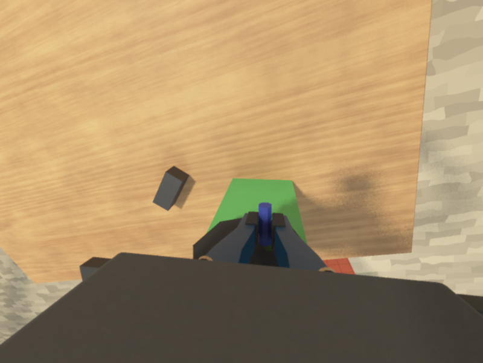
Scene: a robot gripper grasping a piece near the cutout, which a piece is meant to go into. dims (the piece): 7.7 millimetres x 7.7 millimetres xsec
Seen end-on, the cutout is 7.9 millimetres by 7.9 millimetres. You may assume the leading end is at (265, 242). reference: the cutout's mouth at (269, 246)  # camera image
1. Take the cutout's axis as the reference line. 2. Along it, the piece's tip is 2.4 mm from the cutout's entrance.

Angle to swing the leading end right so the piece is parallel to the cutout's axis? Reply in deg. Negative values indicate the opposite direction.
-2
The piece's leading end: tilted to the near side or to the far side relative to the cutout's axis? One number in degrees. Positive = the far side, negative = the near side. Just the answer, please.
-5
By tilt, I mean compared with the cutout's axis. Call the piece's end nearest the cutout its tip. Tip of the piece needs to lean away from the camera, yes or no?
Yes
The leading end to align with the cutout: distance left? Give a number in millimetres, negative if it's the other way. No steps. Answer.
-3
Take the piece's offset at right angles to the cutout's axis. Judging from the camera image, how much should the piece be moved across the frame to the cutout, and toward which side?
3 mm toward the right
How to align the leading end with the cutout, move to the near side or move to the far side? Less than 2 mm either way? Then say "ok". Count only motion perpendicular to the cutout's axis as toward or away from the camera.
ok
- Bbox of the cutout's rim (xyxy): [263, 241, 276, 251]
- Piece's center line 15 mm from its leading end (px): (265, 221)
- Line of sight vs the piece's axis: 54°
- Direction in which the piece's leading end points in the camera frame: [0.04, 0.95, 0.32]
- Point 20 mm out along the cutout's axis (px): (270, 220)
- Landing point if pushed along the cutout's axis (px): (265, 245)
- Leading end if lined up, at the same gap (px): (269, 243)
